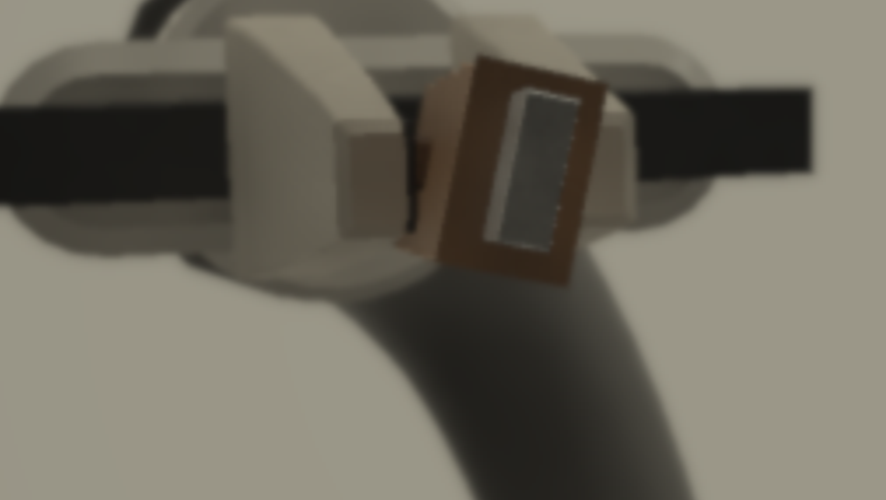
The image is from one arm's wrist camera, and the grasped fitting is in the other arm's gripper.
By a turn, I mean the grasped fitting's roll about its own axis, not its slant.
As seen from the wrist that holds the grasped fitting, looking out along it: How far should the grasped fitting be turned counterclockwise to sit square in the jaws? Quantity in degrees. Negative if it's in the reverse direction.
-14
